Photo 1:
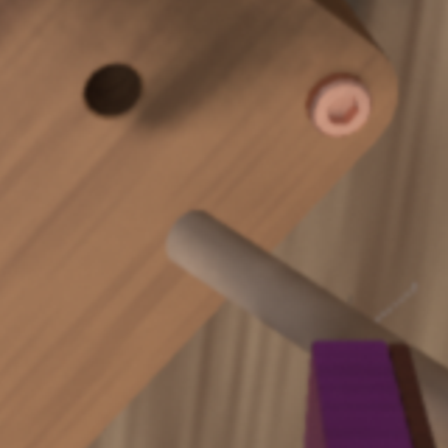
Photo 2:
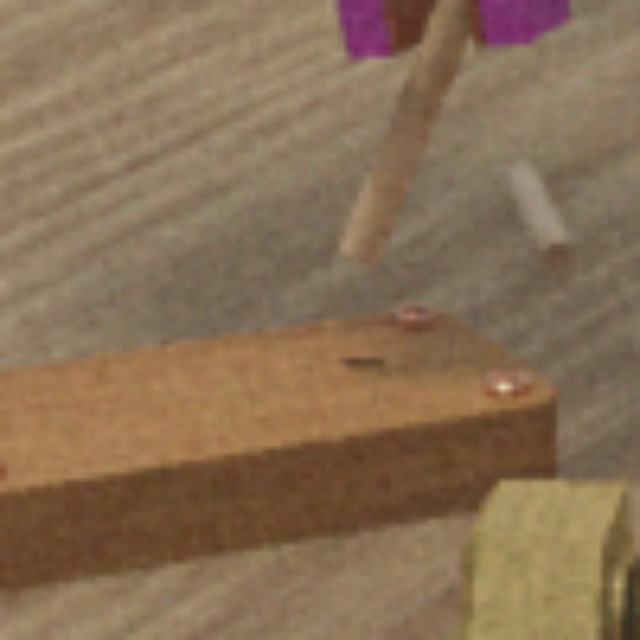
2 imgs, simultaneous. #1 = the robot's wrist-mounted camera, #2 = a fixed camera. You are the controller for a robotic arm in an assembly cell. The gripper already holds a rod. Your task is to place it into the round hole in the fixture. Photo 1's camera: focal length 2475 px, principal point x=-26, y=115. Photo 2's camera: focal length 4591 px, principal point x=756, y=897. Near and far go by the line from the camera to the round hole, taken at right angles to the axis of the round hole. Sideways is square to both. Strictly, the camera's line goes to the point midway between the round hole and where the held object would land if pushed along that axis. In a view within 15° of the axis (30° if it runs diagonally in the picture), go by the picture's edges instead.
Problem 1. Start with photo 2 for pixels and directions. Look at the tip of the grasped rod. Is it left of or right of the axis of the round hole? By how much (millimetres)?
left, 0.1 mm
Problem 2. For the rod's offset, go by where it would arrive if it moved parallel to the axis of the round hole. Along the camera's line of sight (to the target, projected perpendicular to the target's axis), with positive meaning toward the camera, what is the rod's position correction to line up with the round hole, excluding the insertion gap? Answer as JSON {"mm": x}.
{"mm": -5.9}
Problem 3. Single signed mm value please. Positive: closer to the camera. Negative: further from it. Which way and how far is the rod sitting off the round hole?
5.9
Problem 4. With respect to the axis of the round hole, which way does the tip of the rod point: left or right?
left
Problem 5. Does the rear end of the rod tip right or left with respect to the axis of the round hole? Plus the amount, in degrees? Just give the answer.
right, 22°
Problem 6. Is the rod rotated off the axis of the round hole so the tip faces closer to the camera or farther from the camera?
farther
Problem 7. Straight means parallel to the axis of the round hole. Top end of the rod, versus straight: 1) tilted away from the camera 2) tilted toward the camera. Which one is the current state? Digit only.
2
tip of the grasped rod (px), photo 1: x=189, y=236
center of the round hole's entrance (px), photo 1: x=113, y=91
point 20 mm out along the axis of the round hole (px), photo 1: x=177, y=218
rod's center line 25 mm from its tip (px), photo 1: x=417, y=388
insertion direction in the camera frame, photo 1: [-0.18, -0.47, 0.86]
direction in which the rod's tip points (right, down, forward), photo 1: [-0.57, -0.38, 0.73]
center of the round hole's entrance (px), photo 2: x=364, y=361
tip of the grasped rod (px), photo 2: x=359, y=253
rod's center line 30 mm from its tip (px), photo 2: x=456, y=15
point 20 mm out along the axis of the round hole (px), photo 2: x=358, y=187
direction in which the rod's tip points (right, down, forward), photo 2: [-0.38, 0.76, 0.52]
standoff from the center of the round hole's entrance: 14.4 mm
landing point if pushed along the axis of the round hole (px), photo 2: x=364, y=379
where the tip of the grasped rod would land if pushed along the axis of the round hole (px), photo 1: x=143, y=145
